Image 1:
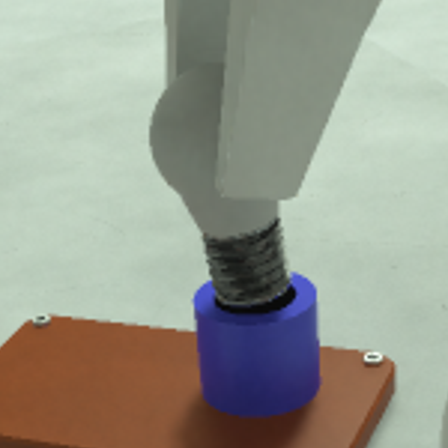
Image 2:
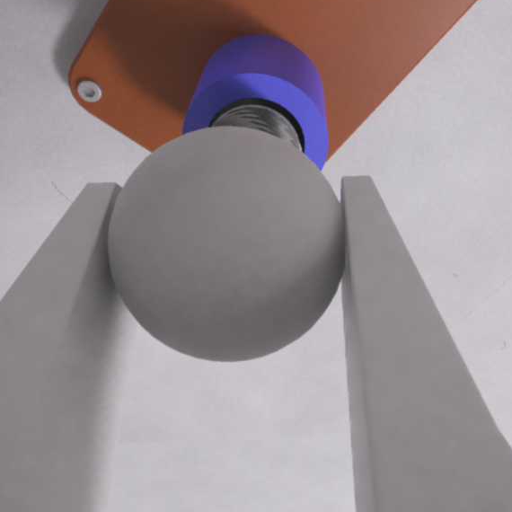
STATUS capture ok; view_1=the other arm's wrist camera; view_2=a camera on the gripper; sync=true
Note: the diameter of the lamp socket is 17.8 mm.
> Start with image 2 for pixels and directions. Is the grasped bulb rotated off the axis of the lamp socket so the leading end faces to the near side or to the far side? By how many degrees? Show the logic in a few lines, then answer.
If it were straight, the grasped bulb would be seen about 27° from end-on
It's seen about 19° from end-on
Its back end leans 27 - 19 = 8° to the near side, so its leading end points to the far side
Answer: 8 degrees to the far side

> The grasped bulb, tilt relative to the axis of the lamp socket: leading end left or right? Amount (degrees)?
2 degrees right
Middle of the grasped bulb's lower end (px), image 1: [253, 287]
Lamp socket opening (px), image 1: [254, 295]
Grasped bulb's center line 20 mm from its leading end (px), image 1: [235, 202]
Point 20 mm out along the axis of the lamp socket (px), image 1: [248, 208]
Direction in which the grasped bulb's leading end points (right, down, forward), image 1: [0.24, 0.80, 0.55]
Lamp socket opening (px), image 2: [255, 144]
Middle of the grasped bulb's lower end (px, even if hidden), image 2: [254, 149]
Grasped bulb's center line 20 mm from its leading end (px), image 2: [243, 194]
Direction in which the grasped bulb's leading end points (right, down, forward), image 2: [-0.03, -0.48, 0.88]
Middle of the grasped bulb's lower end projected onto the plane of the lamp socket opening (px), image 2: [255, 144]
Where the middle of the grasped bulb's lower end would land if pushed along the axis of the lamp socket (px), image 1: [254, 296]
